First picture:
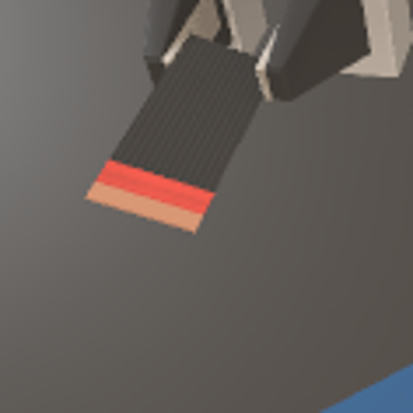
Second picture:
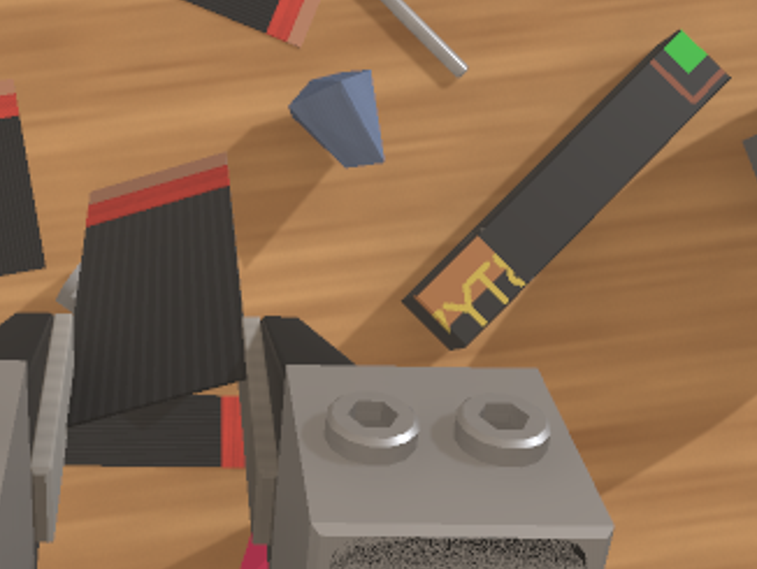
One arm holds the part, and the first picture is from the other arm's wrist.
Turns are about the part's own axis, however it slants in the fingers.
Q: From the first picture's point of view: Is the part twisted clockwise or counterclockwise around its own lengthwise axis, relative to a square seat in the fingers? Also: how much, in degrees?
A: clockwise, 19.1 deg
